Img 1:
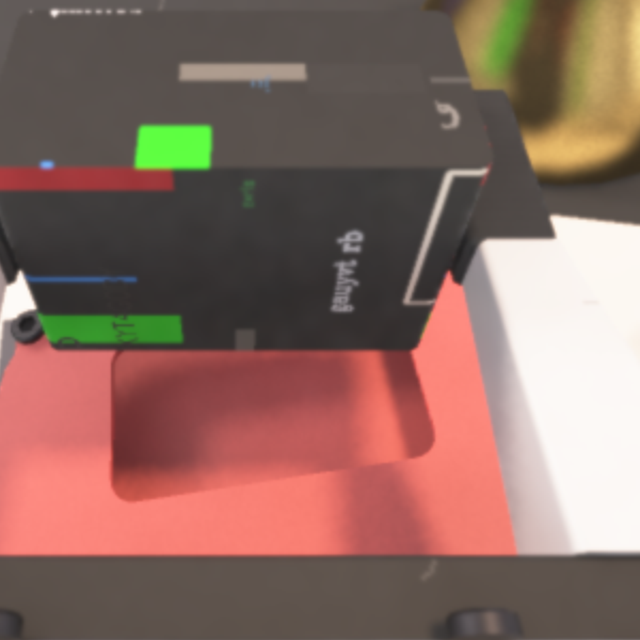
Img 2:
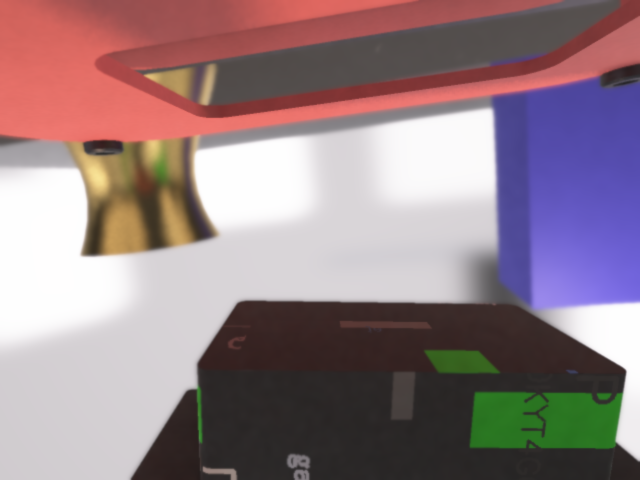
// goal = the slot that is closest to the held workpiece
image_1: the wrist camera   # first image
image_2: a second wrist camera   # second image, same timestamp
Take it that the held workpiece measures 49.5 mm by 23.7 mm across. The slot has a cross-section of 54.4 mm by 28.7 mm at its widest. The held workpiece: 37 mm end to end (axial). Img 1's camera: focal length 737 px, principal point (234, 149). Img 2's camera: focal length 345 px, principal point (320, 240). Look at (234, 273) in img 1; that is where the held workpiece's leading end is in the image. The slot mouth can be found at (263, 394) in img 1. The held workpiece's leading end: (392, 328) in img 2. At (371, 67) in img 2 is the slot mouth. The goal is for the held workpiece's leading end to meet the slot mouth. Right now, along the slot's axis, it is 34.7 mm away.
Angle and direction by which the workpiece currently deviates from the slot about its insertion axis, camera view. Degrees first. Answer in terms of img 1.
6° clockwise
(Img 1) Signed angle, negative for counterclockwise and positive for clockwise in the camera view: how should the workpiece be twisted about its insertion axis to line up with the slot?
-6°
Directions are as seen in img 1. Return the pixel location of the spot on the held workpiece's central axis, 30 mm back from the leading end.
(234, 129)
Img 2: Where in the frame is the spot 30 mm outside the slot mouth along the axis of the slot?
(392, 304)
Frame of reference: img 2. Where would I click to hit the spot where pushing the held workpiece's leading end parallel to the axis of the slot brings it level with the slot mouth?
(370, 76)
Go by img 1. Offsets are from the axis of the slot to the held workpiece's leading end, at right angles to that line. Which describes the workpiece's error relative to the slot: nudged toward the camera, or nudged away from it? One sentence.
It's nudged away from the camera.
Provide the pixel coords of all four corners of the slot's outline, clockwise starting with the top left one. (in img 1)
(111, 344), (396, 298), (442, 453), (110, 506)
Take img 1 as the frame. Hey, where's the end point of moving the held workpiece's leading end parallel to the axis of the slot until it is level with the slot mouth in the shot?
(260, 376)
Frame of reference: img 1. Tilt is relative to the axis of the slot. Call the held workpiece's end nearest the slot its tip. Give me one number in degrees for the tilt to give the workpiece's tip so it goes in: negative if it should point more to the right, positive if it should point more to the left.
-8°
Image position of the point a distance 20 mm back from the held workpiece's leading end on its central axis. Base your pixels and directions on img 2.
(386, 452)
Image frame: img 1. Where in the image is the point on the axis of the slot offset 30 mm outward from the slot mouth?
(241, 310)
